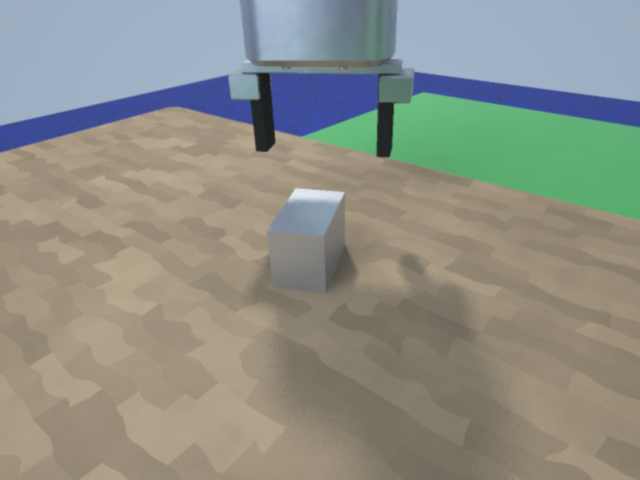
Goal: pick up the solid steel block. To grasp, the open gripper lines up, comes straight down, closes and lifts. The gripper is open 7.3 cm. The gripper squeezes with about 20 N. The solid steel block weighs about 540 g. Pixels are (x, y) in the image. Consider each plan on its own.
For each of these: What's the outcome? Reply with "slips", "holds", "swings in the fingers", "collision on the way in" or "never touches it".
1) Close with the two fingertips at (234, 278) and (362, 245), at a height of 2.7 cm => slips
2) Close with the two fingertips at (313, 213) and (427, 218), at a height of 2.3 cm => collision on the way in
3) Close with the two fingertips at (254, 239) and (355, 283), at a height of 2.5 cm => slips
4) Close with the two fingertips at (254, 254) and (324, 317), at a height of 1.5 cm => slips
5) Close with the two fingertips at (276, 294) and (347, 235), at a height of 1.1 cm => collision on the way in
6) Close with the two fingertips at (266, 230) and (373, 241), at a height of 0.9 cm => holds
